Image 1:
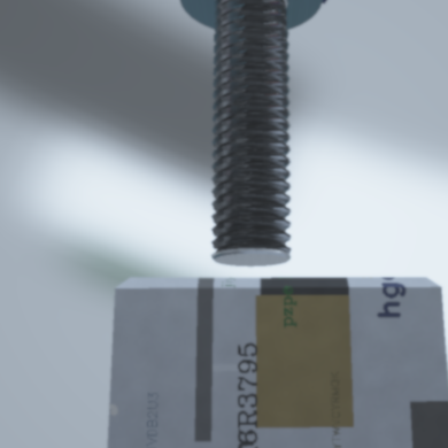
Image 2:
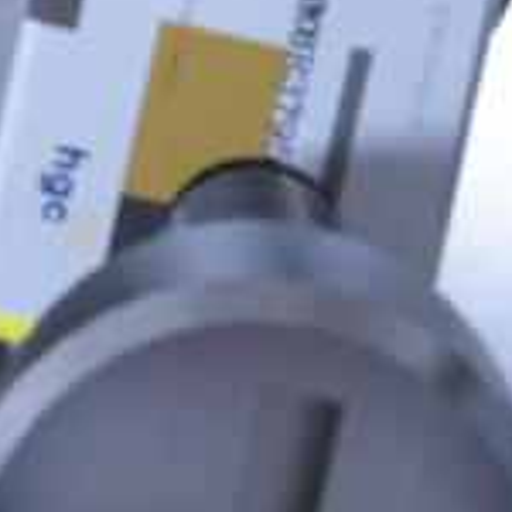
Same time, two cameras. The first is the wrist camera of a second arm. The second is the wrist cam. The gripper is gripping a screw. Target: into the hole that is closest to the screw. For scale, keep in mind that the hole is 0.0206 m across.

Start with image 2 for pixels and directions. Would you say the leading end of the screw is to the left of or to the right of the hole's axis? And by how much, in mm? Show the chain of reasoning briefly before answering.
Leading end at x=251, y=263, hole at x=252, y=252
Gap along the axis ≈ 13.3 mm
Pushed straight in, it lands at x=251, y=235
Its miss has a component of 0.3 px left
Scale that way ≈ 9.35 px/mm
Offset = 0.3 / 9.35 = 0.0 mm
=> 0.0 mm
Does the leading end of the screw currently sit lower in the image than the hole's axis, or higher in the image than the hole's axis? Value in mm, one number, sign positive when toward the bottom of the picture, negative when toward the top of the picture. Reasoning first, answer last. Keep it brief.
Leading end at x=251, y=263, hole at x=252, y=252
Gap along the axis ≈ 13.3 mm
Pushed straight in, it lands at x=251, y=235
Its miss has a component of 17.9 px toward the top of the picture
Scale that way ≈ 9.34 px/mm
Offset = 17.9 / 9.34 = 1.9 mm
=> -1.9
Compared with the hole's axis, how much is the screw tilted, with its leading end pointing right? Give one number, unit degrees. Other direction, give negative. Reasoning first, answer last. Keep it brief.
Leading end at x=251, y=263
50 mm back along its center line: x=252, y=412
If it were straight, that would be at x=252, y=412
The difference has a component of 0.0 px right
At about 13.01 px/mm, that's 0.0 / 13.01 = 0.0 mm
Its rear end leans asin(0.0 / 50) = 0° that way
=> 0
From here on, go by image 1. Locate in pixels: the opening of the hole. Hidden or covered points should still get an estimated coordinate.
x=249, y=316
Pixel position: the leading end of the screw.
x=251, y=260
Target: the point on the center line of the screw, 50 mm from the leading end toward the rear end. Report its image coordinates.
x=251, y=69
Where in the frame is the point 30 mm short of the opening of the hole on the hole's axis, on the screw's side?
x=249, y=195
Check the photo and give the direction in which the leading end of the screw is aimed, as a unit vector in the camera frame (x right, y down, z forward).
[0.01, 0.97, -0.25]
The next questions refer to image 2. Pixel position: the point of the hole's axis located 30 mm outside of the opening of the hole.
x=252, y=325
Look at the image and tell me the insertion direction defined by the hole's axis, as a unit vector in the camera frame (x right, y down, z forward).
[0.02, -0.01, 1.00]
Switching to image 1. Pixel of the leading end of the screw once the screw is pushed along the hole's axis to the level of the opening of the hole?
x=251, y=315
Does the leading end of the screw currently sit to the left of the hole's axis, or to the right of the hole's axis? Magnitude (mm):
right, 0.5 mm
